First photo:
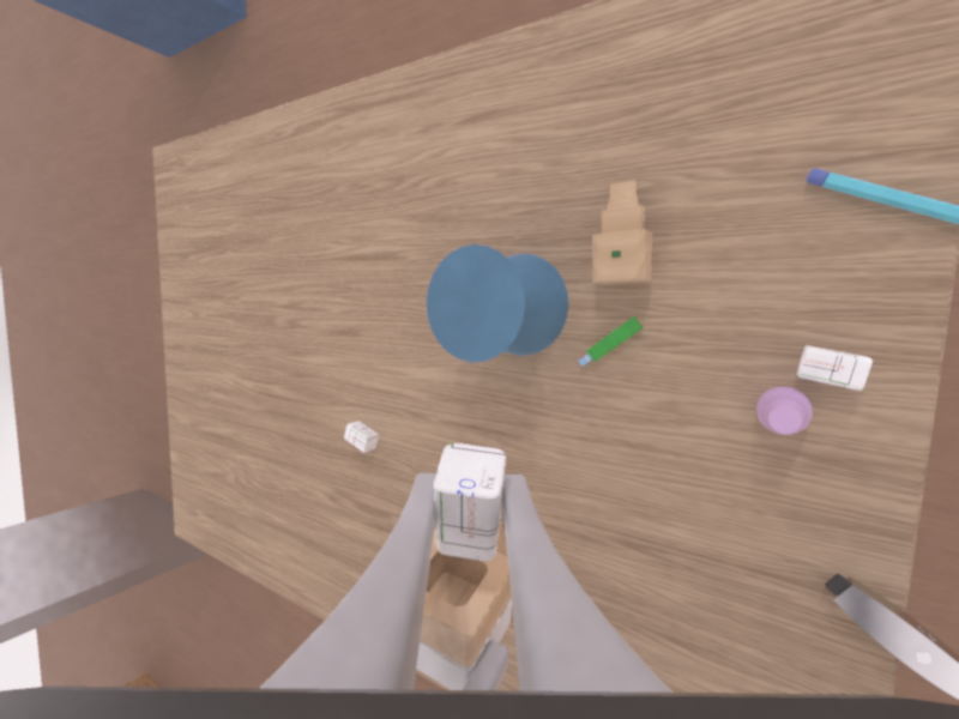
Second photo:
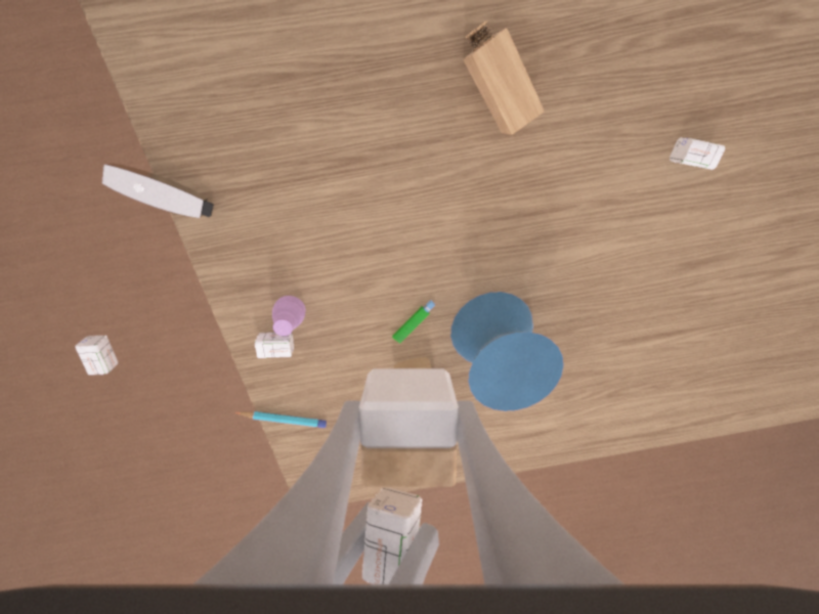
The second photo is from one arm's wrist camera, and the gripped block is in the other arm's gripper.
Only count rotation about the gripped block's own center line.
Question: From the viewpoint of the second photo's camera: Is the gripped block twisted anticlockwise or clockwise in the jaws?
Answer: Anticlockwise
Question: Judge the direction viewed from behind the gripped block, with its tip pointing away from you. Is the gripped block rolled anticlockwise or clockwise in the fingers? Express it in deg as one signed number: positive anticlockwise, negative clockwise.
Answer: -9.0
